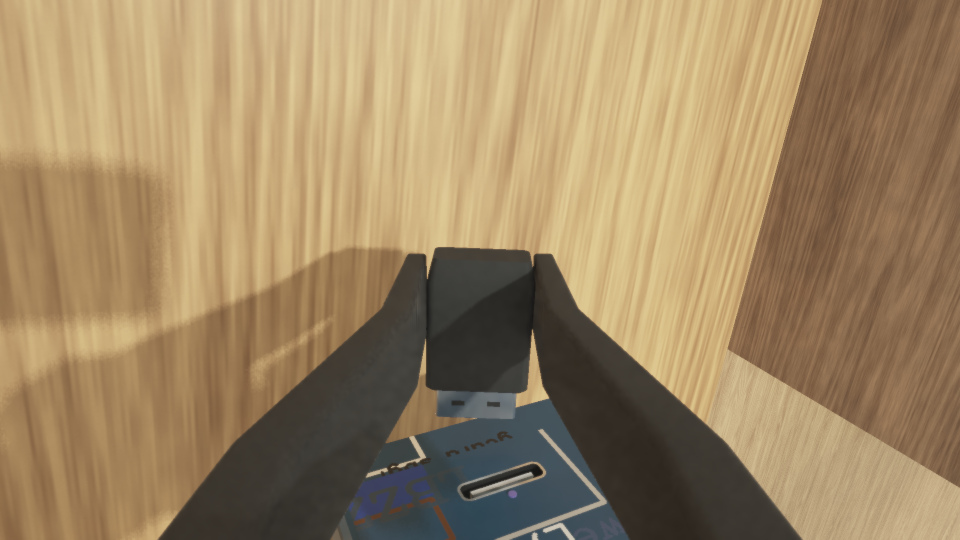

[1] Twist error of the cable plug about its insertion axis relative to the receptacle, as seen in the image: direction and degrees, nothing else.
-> clockwise 24.7°
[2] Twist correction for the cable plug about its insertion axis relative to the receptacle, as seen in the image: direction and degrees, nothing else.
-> counterclockwise 24.7°
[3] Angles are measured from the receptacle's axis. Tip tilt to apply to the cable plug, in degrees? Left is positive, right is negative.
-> -2.4°
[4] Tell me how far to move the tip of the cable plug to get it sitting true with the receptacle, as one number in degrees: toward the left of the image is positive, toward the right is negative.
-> -2.4°
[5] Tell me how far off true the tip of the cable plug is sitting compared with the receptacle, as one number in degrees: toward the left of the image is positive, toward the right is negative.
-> 2.4°
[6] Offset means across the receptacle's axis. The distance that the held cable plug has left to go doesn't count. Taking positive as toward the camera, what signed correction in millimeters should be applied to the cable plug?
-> +14 mm
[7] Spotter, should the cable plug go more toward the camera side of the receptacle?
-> Yes
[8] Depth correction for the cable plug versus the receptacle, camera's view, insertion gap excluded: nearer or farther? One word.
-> nearer
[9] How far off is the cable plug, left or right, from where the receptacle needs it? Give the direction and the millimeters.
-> 7 mm left
